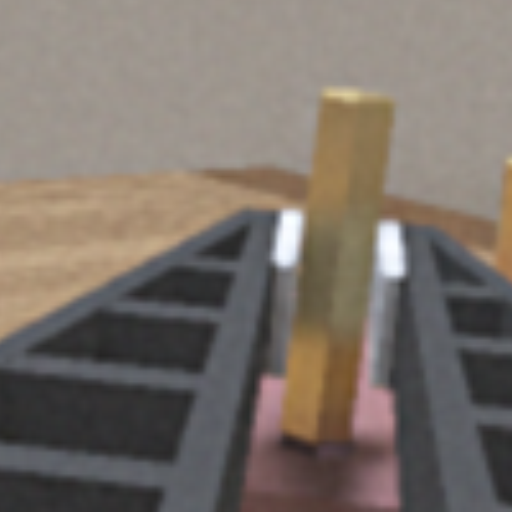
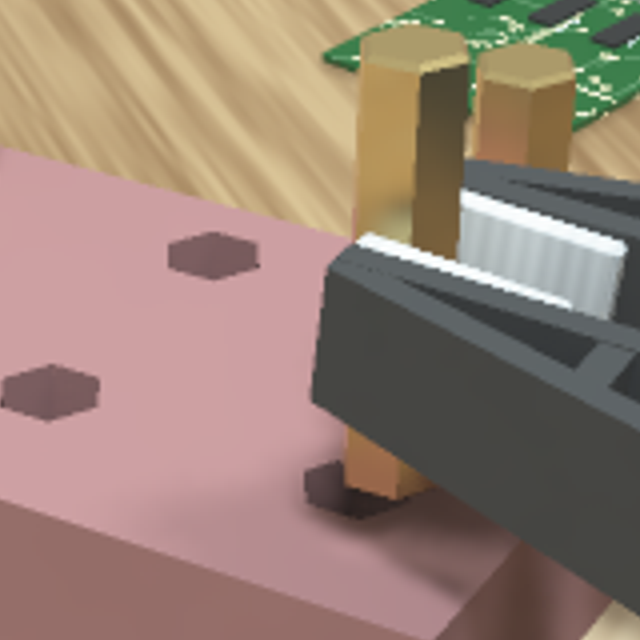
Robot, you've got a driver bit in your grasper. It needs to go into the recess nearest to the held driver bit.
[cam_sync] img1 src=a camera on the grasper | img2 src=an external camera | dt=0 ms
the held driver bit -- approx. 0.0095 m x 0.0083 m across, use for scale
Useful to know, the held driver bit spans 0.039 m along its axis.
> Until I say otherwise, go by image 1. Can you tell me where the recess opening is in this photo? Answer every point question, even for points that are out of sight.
(318, 443)

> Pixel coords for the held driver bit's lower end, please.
(314, 432)

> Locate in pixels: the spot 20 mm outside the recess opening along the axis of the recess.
(334, 278)

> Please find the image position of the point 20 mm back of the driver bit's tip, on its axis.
(336, 262)

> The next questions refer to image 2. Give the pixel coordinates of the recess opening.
(356, 487)

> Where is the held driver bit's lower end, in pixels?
(391, 476)

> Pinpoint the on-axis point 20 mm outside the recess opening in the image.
(366, 285)

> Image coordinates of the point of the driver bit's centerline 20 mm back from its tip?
(403, 266)

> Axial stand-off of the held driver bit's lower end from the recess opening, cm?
0.3 cm

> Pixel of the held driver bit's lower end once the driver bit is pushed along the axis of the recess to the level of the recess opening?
(390, 501)

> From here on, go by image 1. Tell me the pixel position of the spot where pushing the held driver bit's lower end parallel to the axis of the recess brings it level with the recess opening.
(312, 453)

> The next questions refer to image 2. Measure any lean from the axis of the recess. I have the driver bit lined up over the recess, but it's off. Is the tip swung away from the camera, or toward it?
Toward the camera.

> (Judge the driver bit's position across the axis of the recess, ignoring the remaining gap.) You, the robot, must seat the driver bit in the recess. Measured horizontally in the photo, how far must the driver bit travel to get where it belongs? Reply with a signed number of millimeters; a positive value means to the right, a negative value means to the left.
-3 mm

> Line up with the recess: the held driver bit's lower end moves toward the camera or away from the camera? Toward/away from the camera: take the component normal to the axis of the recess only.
away

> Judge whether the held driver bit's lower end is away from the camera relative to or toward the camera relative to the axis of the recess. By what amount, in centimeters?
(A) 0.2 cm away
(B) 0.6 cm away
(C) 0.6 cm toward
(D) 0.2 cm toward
D

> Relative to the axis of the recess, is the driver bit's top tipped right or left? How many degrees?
0°
